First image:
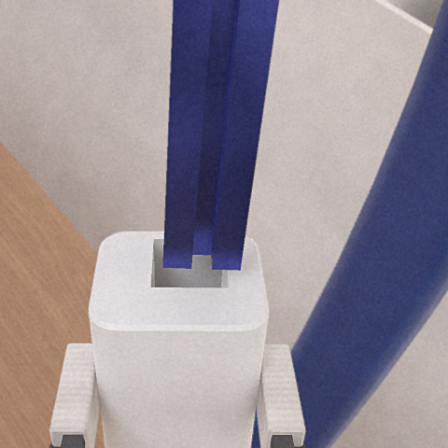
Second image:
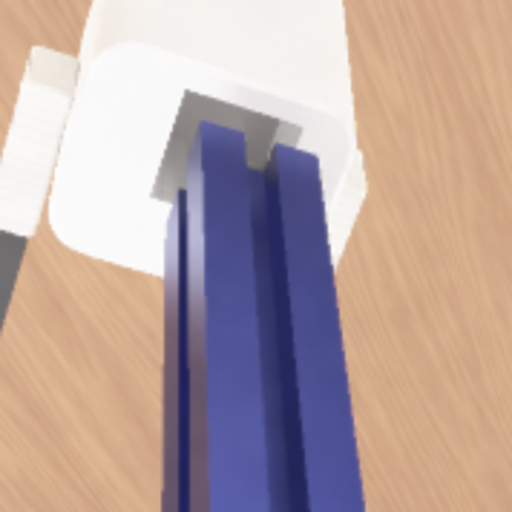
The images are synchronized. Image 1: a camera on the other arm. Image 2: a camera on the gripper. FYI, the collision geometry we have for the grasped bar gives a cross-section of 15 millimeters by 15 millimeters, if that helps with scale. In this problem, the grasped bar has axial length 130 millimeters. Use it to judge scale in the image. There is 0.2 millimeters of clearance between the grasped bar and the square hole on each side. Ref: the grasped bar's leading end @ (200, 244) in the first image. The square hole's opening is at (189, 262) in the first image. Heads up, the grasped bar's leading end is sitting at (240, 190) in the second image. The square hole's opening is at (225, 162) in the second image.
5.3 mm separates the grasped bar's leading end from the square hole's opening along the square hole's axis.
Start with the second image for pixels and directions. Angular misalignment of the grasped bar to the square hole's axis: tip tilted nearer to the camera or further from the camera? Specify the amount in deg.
nearer, 1°
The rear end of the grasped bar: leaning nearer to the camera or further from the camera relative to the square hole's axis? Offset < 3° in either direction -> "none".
none
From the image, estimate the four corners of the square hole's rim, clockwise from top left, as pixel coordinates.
(184, 88), (304, 126), (264, 233), (148, 197)
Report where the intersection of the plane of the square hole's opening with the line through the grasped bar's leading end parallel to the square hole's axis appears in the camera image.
(240, 171)
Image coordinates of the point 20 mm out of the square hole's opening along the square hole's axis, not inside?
(223, 236)
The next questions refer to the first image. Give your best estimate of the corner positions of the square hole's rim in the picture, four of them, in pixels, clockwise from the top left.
(153, 239), (224, 239), (228, 287), (150, 287)
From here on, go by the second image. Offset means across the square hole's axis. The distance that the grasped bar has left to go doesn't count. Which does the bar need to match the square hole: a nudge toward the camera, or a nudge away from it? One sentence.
It needs a nudge toward the camera.
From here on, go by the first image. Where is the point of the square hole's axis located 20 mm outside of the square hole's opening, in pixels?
(191, 181)
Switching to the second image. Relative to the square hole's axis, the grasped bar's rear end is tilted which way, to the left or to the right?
right
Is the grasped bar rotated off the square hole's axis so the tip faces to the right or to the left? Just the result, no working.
left
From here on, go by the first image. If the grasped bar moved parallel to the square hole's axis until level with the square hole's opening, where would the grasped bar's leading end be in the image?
(200, 264)
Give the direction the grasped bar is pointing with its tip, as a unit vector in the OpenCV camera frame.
[-0.06, 0.79, 0.61]
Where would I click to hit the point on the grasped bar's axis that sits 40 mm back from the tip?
(217, 52)
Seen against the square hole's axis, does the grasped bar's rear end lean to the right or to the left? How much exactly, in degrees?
right, 2°
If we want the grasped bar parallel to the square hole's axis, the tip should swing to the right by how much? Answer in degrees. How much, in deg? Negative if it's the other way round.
2
